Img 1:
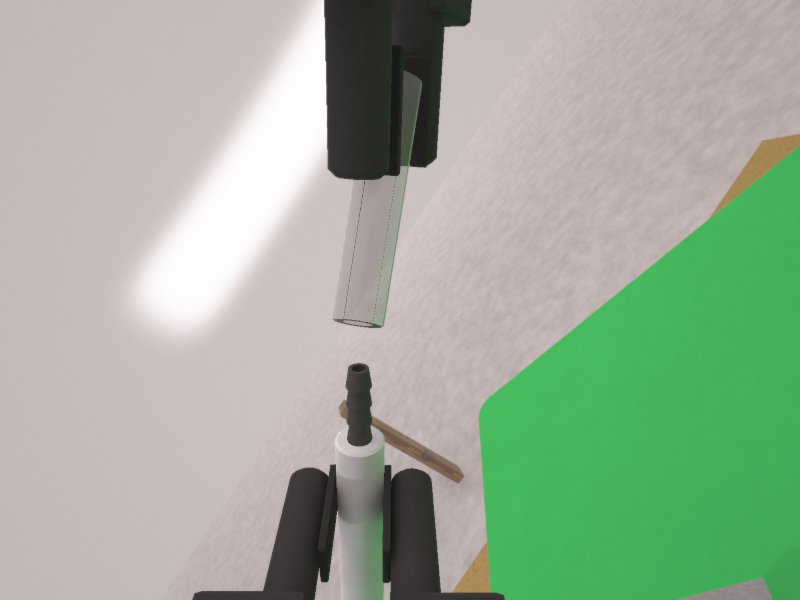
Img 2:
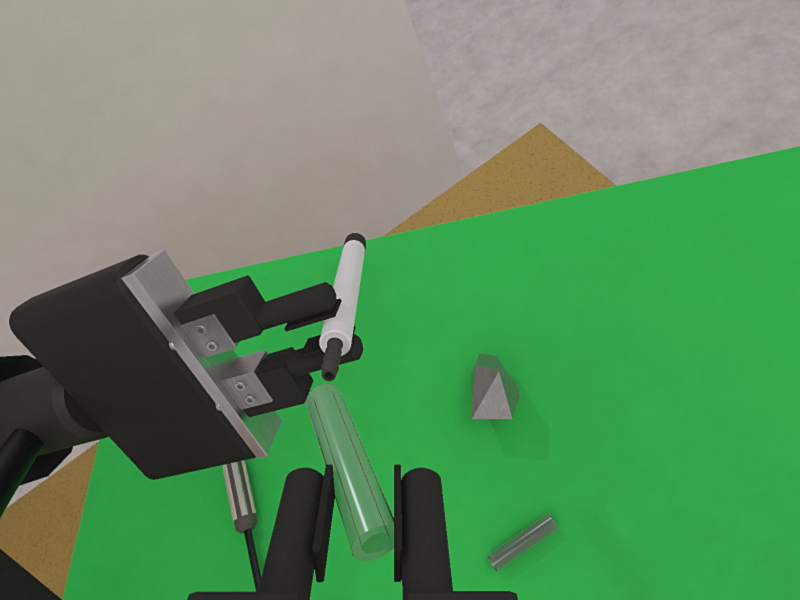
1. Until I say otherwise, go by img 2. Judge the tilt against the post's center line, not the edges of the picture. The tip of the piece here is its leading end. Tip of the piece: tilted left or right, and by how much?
Left by 20.0°
